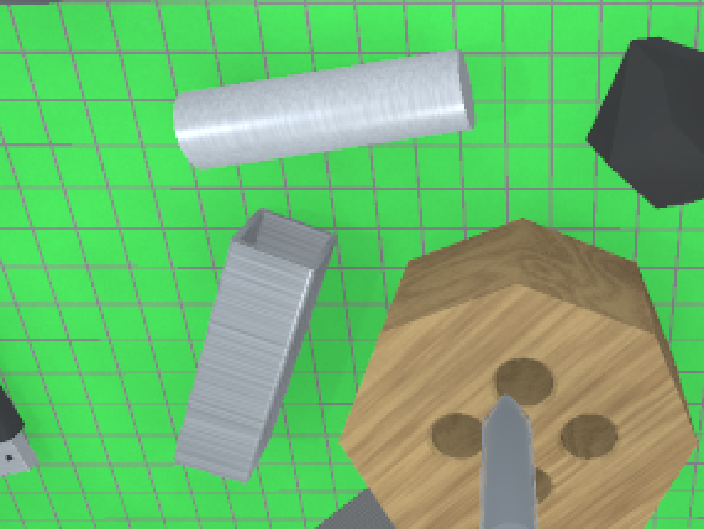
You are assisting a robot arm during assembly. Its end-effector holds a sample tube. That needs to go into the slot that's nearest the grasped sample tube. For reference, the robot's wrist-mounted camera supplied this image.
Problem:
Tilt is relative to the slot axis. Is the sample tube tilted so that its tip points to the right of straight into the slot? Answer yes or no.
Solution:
no

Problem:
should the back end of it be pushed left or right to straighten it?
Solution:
left

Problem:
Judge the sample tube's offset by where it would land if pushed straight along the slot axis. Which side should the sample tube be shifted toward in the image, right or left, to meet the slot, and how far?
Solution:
Right, 3.7 mm
